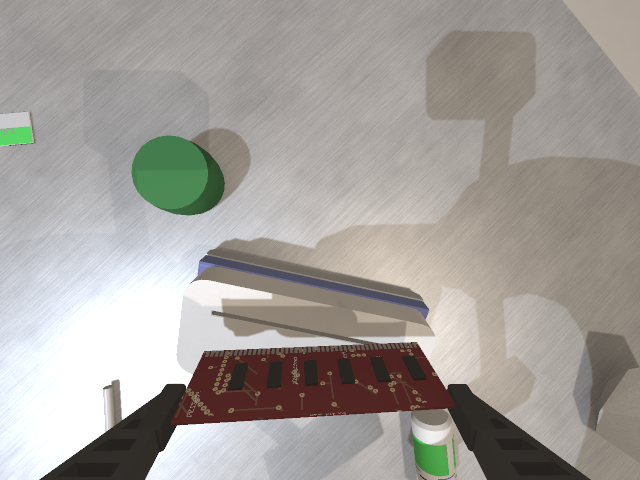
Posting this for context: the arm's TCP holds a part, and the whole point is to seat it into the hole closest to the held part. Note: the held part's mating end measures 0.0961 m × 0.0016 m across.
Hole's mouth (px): [310, 332]
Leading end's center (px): [313, 347]
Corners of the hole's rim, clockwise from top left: [216, 311], [399, 347], [398, 351], [215, 315]
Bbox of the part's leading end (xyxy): [210, 341, 411, 353]
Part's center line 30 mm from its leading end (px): [317, 404]
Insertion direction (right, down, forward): [-0.02, -0.28, 0.96]
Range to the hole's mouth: 14.6 cm
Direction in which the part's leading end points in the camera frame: [-0.08, -0.30, 0.95]
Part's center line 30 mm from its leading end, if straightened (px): [313, 403]
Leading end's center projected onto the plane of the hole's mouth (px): [313, 331]
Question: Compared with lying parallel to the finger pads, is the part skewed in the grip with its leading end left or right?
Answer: Left
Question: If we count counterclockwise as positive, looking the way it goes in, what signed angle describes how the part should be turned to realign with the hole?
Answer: -13°
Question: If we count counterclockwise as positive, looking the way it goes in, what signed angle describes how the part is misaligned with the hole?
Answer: 13°
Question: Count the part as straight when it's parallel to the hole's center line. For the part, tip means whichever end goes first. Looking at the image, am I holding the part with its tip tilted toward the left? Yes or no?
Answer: Yes
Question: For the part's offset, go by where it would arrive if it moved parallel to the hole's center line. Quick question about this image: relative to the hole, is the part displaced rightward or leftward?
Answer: It's displaced rightward.
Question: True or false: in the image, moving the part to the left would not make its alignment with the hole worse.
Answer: True
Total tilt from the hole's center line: 3 degrees
